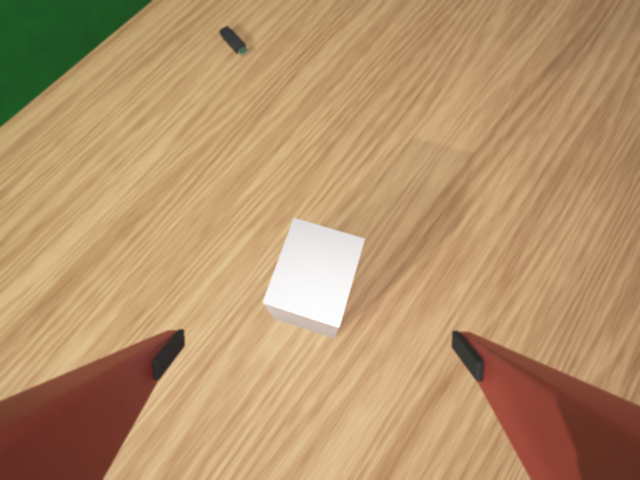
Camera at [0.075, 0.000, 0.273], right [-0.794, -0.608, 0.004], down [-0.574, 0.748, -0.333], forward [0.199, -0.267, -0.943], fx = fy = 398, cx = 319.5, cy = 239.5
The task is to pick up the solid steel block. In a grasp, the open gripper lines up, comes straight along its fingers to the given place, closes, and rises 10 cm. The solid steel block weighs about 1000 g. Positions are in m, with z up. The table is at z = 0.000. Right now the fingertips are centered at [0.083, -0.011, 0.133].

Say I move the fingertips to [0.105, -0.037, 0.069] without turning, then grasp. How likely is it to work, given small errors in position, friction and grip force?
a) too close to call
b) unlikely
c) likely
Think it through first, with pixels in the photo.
Open fingertips: [228, 282] and [402, 283]
Their height above the table: 0.069 m
Way in: clear.
Between the pads: nothing. They close 0.009 m short of it.
Answer: b

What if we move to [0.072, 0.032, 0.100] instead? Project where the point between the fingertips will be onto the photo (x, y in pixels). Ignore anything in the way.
[272, 455]

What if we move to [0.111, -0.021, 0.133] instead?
[275, 268]

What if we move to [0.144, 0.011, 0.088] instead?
[185, 303]

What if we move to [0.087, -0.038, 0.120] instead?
[351, 280]
